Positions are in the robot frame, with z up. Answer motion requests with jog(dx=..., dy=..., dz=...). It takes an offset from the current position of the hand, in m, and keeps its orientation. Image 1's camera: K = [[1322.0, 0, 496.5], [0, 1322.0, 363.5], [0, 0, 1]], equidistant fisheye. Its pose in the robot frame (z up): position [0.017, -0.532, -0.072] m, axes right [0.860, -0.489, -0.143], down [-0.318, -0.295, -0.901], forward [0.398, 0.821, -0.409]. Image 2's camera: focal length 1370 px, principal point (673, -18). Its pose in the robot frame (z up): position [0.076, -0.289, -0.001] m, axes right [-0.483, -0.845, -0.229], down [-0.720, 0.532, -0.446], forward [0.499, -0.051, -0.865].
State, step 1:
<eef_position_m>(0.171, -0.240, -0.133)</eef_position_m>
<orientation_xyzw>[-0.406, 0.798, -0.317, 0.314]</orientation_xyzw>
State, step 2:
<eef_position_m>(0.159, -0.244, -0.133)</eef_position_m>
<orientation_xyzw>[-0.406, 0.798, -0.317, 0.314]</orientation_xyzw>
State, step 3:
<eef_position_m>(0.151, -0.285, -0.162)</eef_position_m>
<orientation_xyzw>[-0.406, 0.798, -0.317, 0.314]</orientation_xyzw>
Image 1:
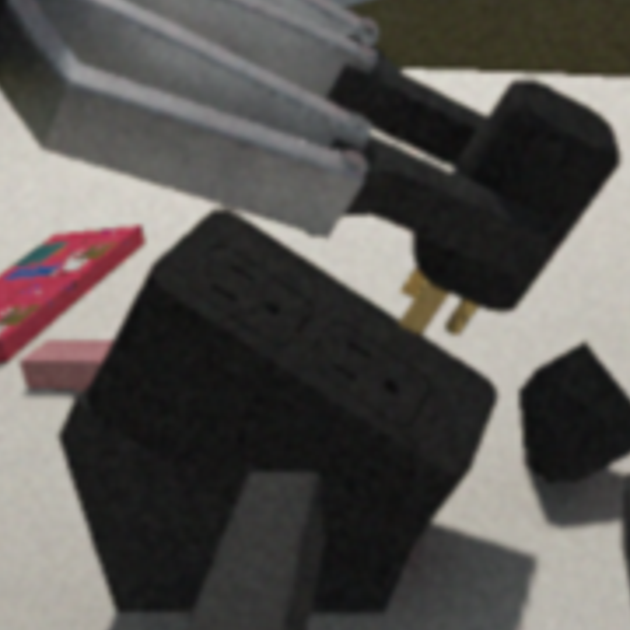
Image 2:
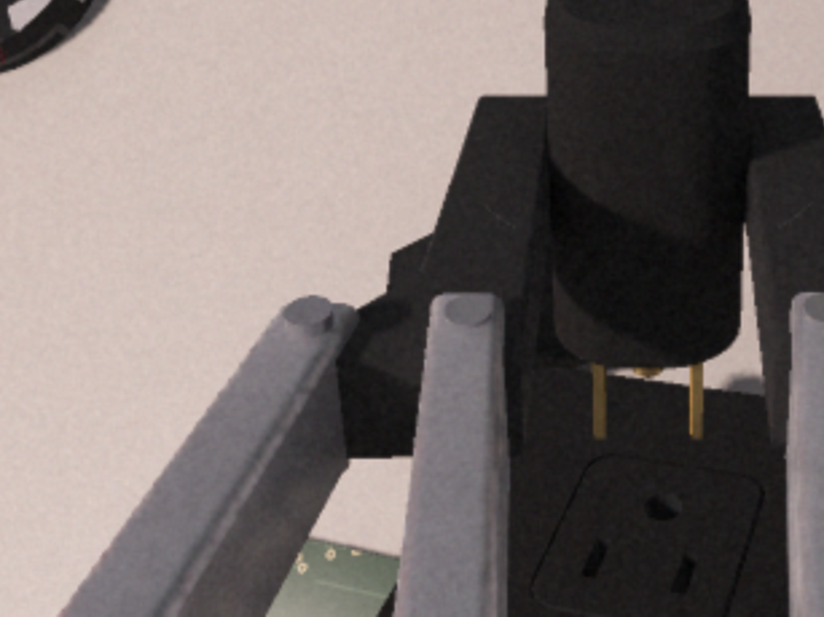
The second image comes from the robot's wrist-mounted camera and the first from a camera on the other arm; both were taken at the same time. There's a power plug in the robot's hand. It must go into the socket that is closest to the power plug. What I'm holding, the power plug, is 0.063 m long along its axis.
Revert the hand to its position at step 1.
jog(dx=0.020, dy=0.045, dz=0.029)
